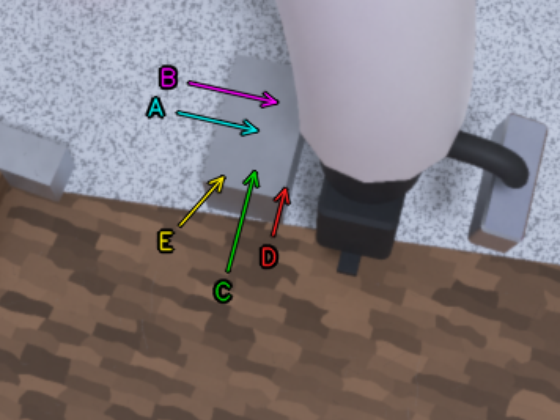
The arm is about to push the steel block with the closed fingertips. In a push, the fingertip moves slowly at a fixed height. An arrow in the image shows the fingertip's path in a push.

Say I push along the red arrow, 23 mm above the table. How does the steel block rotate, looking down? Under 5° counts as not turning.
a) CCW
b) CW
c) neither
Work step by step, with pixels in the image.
The push goes from (273, 235) to (285, 189).
In the image, it goes mostly up.
The center of mass is at (260, 140).
The push's line passes right of the center of mass.
Pushing up, right of the center of mass, turns it counterclockwise.
Answer: a
